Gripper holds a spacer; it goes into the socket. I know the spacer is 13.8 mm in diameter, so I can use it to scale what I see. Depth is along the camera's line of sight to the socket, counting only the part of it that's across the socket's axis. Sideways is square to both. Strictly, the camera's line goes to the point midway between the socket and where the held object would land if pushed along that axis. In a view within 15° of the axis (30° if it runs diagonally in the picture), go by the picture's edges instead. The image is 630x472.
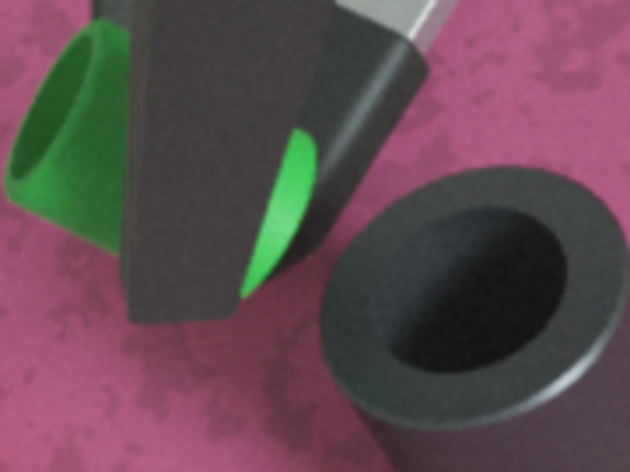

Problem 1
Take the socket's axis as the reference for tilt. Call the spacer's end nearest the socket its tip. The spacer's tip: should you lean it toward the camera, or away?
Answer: away

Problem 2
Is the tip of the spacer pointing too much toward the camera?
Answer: Yes

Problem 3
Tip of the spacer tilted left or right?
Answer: Right

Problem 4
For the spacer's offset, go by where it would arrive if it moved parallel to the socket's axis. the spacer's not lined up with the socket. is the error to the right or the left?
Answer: to the left

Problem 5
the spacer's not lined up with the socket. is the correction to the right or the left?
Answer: to the right

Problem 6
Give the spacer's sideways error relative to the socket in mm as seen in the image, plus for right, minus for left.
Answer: -10.2 mm

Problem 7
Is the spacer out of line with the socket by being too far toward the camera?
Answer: No

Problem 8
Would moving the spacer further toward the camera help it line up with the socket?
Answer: Yes

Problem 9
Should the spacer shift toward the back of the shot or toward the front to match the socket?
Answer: Toward the front
